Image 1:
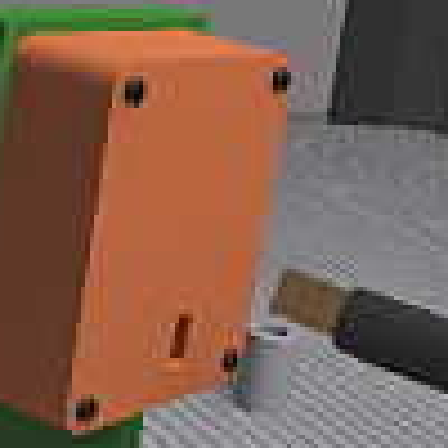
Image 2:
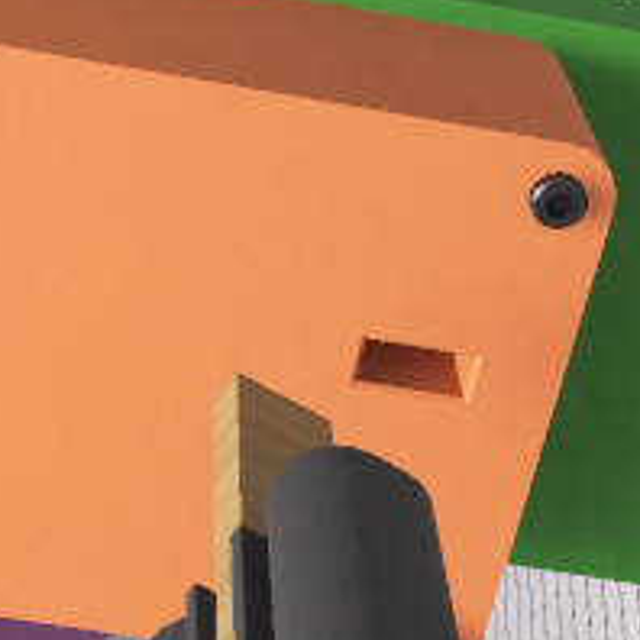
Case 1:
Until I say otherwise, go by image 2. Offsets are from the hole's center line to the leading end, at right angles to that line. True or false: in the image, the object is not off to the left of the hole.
False
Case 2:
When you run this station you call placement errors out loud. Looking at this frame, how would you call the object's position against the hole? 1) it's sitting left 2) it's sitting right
1
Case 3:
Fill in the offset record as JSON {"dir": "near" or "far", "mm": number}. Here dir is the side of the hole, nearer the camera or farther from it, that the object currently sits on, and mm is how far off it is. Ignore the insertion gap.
{"dir": "near", "mm": 10.2}
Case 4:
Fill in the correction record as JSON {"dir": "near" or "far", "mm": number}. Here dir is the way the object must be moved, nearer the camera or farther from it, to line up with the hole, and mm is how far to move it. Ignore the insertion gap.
{"dir": "far", "mm": 10.2}
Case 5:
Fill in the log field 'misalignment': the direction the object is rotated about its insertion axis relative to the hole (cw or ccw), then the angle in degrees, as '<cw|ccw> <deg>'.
cw 21
